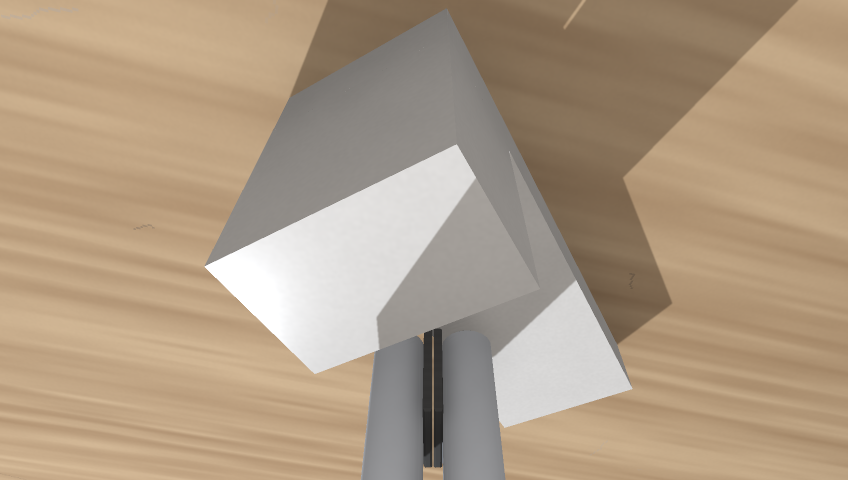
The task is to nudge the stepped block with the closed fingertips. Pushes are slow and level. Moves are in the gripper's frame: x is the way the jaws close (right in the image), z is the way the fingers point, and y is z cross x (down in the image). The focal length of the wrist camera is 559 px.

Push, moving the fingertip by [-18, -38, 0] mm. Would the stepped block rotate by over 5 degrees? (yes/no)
yes

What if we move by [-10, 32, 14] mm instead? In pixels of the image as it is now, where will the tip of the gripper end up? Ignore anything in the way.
[394, 398]
